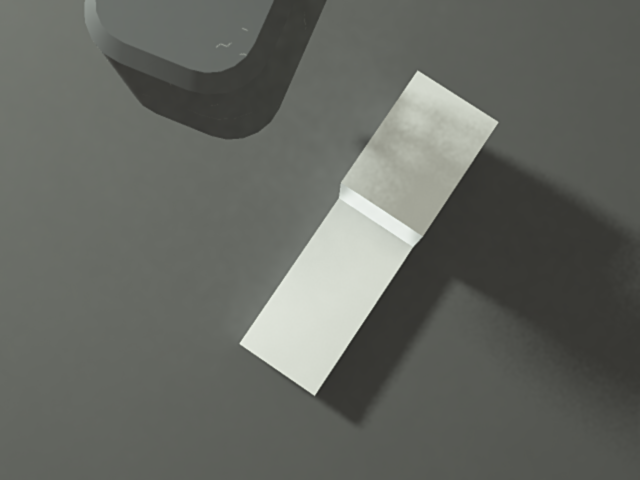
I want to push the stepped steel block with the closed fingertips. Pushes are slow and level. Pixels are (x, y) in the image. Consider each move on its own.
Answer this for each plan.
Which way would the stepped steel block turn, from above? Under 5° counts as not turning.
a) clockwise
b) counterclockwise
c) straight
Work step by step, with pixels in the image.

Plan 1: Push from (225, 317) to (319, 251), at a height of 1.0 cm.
Center of mass: (387, 203)
Looking along the push, its line passes 0.1 cm left of the center of mass.
The fingertip meets that side 69° from head-on, so it slides along it, and the force ends up right of the center of mass.
That turns it counterclockwise.
Answer: b

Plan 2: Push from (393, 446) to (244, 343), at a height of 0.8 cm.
Center of mass: (387, 203)
Looking along the push, its line passes 10.2 cm left of the center of mass.
Pushing on the left turns it clockwise.
Answer: a

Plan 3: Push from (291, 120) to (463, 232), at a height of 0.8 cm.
Center of mass: (387, 203)
Looking along the push, its line passes 1.2 cm left of the center of mass.
Pushing on the left turns it clockwise.
Answer: a

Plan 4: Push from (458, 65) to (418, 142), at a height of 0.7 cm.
Center of mass: (387, 203)
Looking along the push, its line passes 0.1 cm right of the center of mass.
That leaves almost no lever to turn it.
Answer: c

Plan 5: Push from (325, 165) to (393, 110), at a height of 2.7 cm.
Center of mass: (387, 203)
Looking along the push, its line passes 3.5 cm left of the center of mass.
The fingertip meets that side 74° from head-on, so it slides along it, and the force ends up near the center of mass.
Answer: c
